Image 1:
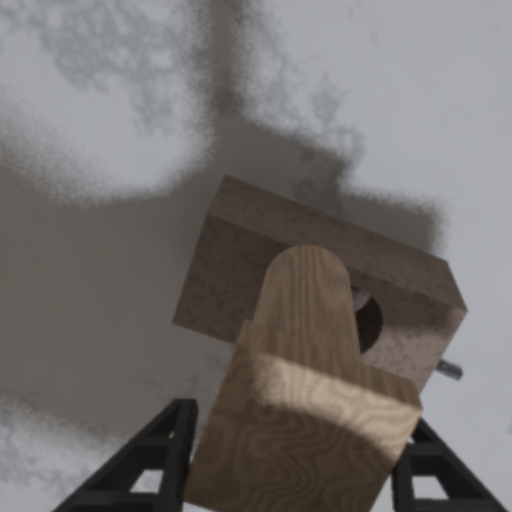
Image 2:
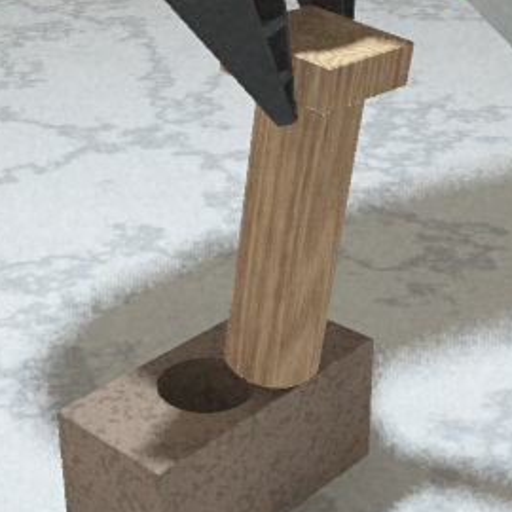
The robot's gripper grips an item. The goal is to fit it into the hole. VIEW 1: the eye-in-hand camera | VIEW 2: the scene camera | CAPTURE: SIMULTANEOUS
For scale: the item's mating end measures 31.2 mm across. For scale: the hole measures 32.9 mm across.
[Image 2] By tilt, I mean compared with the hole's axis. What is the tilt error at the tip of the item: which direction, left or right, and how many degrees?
Left, 7°

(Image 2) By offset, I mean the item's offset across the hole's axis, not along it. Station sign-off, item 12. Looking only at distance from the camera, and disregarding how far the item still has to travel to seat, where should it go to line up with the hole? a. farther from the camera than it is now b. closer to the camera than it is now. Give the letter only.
b

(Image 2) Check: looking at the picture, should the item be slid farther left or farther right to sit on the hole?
Farther left

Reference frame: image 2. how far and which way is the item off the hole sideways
21.3 mm right

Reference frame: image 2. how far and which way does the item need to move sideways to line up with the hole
21.3 mm left

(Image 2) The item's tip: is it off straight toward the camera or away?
Away, by 3°.

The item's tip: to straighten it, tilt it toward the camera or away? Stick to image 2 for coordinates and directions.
Toward, by 3°.

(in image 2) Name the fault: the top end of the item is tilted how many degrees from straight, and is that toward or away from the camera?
3 degrees toward the camera
